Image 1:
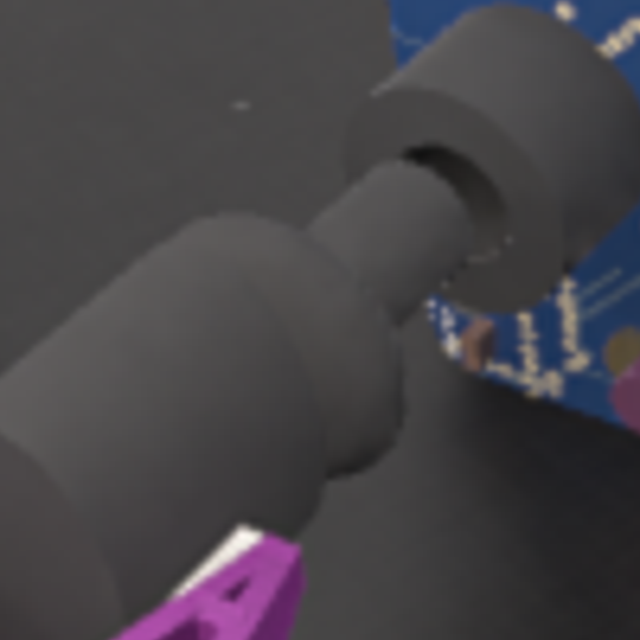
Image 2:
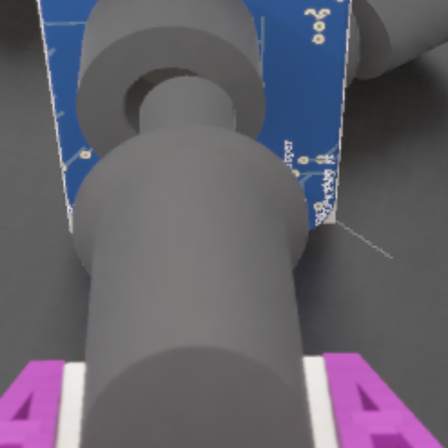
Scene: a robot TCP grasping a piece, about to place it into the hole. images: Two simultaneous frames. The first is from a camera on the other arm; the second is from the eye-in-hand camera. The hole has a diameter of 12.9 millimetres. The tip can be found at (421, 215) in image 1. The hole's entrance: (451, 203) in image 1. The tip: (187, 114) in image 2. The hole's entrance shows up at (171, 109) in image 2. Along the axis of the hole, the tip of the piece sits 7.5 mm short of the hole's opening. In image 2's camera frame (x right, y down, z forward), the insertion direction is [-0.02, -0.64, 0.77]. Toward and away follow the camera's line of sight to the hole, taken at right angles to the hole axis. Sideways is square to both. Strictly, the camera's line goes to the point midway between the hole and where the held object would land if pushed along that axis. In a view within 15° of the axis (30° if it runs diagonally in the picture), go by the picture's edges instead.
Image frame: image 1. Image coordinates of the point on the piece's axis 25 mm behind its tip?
(258, 365)

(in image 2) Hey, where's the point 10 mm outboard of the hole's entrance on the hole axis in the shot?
(171, 152)

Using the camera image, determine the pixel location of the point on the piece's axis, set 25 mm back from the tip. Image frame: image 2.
(190, 243)

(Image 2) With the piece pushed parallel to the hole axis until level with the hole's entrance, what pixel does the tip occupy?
(186, 82)

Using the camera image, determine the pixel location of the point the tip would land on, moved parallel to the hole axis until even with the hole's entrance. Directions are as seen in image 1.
(466, 173)

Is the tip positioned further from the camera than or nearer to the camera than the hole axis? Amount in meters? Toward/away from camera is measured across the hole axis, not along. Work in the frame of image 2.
0.004 m nearer

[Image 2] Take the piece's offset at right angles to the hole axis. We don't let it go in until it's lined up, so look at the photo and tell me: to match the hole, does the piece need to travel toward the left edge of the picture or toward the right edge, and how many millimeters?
Toward the left edge, 2 mm

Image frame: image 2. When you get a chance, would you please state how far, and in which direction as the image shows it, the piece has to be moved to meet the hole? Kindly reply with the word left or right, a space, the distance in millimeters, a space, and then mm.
left 2 mm

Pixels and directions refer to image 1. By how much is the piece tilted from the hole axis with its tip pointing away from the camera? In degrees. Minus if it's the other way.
0
